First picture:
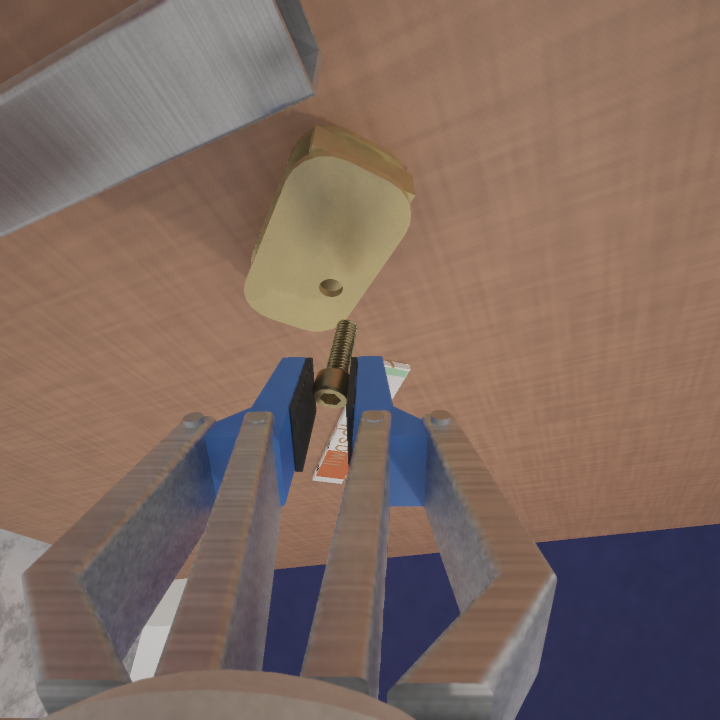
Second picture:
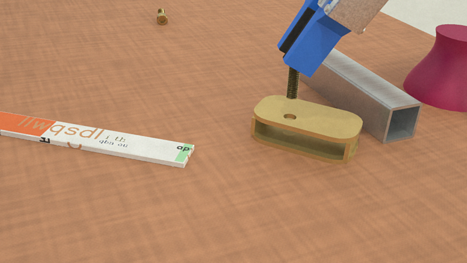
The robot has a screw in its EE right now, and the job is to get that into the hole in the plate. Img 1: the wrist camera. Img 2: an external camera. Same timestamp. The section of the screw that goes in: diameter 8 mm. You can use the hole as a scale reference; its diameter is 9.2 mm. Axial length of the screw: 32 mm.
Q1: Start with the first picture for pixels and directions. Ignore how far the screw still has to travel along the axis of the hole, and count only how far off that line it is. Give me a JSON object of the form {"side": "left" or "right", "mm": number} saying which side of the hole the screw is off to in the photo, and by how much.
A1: {"side": "right", "mm": 6.9}
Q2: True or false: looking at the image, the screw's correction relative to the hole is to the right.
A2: False
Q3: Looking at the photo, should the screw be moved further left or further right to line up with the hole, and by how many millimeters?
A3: Further left, 6.9 mm
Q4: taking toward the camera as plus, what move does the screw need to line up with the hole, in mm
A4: +1.5 mm
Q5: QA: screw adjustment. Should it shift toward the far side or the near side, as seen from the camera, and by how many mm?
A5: Near side, 1.5 mm
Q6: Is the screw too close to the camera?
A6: No.
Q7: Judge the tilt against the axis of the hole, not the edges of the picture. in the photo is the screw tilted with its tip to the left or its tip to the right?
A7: right
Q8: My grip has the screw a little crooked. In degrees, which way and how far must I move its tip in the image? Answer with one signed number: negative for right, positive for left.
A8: 8°
